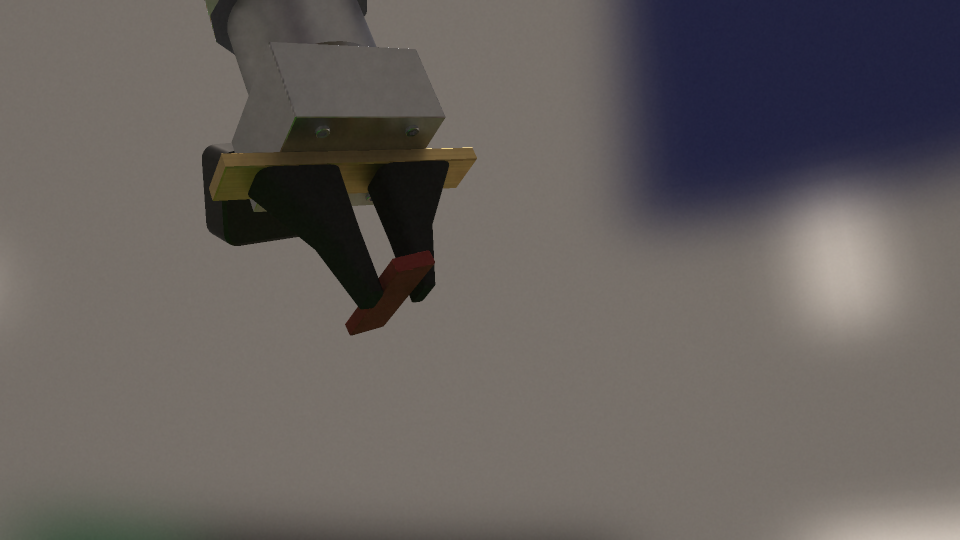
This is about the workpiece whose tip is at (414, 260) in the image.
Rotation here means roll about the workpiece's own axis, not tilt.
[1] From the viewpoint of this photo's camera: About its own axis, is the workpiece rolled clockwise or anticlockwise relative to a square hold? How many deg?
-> anticlockwise, 6°
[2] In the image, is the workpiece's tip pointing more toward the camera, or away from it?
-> toward
